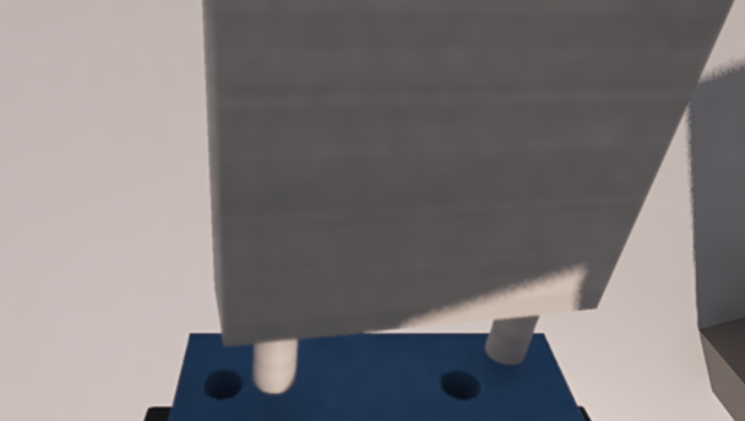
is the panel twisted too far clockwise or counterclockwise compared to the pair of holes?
counterclockwise
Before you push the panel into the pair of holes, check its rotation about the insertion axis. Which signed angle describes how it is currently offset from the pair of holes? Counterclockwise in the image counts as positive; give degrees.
+13°
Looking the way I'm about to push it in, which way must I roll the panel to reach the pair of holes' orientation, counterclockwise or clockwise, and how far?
Clockwise, 13°.
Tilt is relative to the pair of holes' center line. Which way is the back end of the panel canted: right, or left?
It's canted right.
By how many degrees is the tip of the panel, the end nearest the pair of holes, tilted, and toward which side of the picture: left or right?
4° to the left
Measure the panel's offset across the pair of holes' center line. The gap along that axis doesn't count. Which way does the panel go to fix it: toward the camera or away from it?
Toward the camera, 1.3 mm.
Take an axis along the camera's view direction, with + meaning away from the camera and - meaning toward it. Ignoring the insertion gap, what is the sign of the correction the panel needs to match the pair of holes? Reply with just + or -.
-
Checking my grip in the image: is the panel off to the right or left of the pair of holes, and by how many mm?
Right, 8.2 mm
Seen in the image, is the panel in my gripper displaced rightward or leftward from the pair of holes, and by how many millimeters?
Rightward, 8.2 mm
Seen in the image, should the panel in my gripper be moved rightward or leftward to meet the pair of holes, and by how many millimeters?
Leftward, 8.2 mm
